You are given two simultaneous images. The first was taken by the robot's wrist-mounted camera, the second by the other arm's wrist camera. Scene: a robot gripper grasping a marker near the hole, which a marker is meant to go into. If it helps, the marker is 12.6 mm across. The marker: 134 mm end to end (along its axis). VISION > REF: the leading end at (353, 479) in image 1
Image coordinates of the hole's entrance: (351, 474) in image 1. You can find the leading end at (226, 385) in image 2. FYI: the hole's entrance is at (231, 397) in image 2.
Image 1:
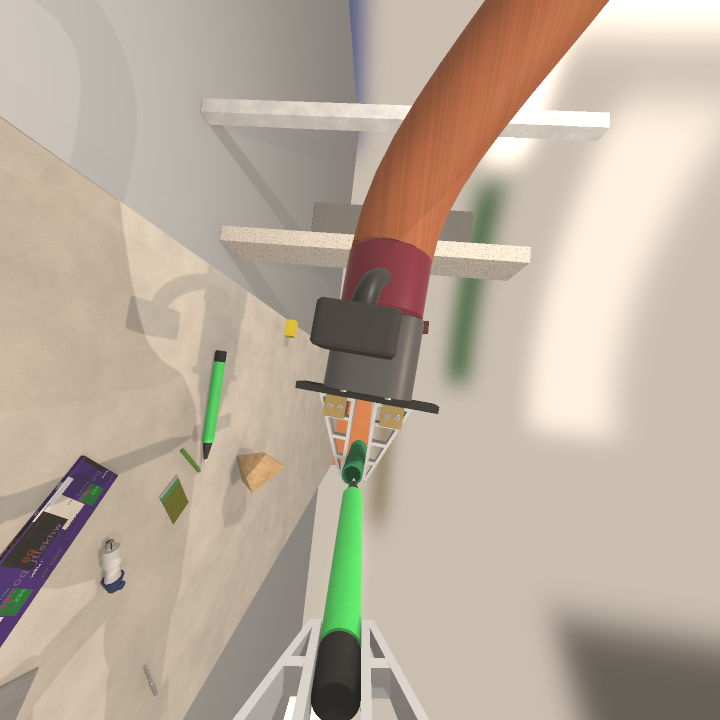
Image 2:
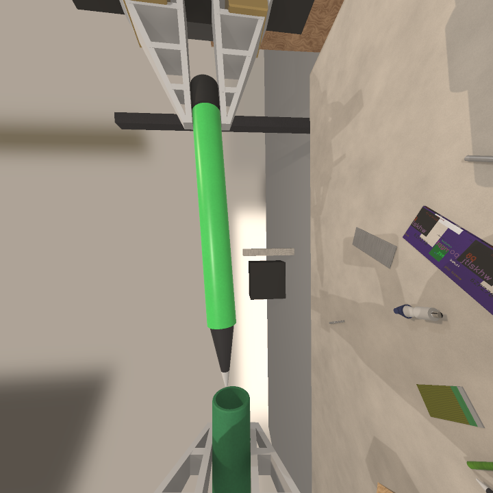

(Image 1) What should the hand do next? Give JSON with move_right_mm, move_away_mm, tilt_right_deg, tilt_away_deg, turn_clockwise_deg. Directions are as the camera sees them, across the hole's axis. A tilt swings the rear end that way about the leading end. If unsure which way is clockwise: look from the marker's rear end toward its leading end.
{"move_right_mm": -2.2, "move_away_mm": -0.7, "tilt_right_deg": -4, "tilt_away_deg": 2, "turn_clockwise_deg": 0}
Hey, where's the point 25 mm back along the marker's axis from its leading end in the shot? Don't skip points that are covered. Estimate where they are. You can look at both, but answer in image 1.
(352, 495)
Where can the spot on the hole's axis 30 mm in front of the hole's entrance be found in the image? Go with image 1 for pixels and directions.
(346, 495)
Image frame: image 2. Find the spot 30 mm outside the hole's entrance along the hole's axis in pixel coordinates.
(230, 324)
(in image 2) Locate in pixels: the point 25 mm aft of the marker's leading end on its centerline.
(222, 326)
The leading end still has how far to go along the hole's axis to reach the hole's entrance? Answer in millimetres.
4.3 mm
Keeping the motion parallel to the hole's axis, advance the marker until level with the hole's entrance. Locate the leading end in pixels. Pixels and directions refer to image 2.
(226, 396)
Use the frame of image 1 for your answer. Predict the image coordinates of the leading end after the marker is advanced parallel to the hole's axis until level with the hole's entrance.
(354, 476)
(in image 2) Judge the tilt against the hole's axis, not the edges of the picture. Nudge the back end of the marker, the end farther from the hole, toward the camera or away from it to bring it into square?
Away from it
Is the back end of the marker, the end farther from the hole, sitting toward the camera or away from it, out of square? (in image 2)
Toward the camera
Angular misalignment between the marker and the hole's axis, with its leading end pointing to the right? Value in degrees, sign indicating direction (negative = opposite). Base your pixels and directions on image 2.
4.1
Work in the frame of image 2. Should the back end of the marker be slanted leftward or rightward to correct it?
It should be slanted rightward.
